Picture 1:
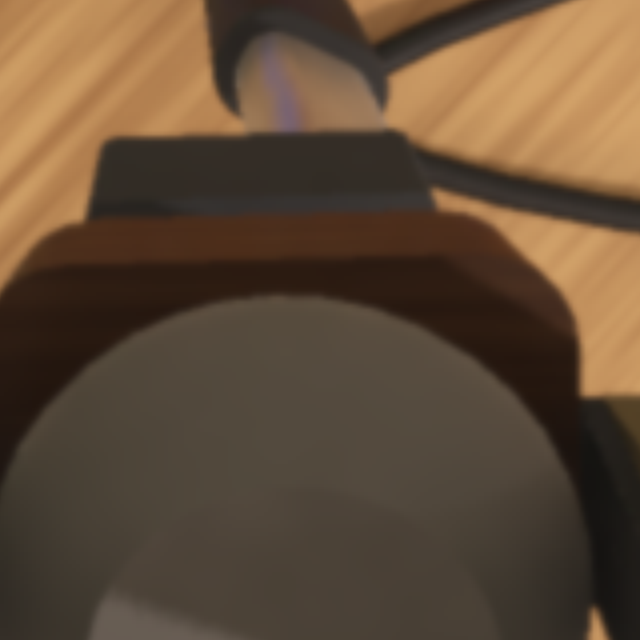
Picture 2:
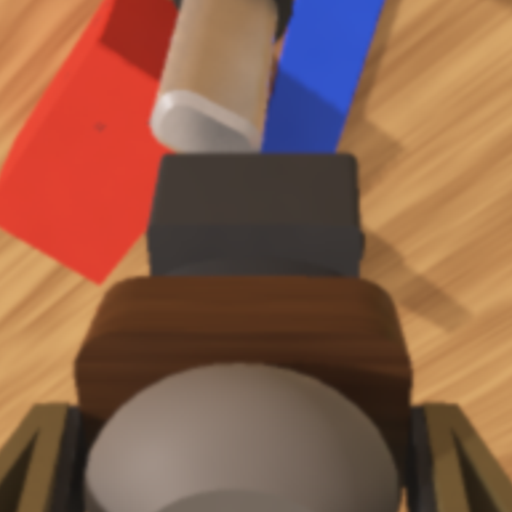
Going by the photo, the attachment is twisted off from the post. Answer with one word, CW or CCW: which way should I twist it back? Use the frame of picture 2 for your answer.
CW
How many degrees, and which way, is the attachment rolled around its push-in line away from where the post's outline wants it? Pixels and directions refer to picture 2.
29° counterclockwise.
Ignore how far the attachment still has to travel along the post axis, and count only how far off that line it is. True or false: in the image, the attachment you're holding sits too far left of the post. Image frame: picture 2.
False
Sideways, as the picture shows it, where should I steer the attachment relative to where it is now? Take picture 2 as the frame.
Further left
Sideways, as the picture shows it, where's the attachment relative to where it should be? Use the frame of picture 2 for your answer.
Too far right
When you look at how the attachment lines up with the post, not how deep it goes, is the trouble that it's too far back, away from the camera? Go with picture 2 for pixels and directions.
Yes
